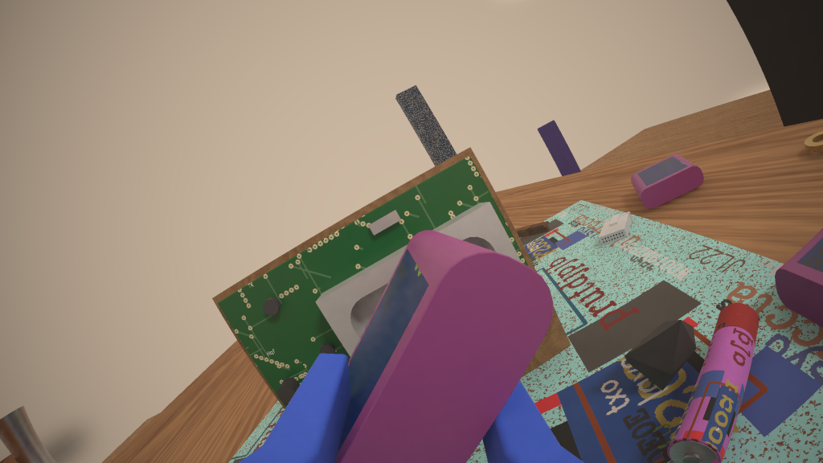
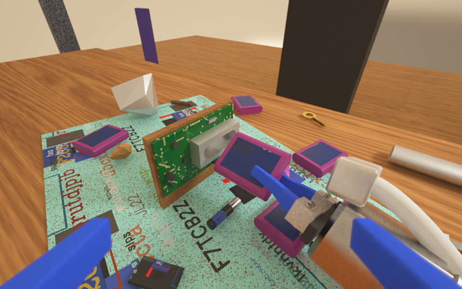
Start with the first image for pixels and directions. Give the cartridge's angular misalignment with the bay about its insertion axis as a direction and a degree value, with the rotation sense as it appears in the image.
anticlockwise 33 deg

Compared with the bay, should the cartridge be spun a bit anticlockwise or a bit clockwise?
clockwise

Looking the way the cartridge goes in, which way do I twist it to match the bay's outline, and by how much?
Clockwise, 33°

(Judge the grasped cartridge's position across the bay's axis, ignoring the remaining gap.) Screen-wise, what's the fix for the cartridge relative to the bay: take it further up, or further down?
Take it further up on the screen.

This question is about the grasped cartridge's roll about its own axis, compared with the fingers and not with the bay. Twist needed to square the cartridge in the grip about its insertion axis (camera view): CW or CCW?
CCW

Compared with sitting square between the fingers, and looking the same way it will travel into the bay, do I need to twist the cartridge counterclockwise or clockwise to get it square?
counterclockwise

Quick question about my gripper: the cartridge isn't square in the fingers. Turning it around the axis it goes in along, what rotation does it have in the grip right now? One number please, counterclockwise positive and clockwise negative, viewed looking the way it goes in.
-27°

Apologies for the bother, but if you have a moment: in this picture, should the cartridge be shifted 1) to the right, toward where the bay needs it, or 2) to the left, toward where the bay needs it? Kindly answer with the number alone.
1

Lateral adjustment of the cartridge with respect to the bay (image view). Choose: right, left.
Right

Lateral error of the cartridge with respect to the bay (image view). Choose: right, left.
Left
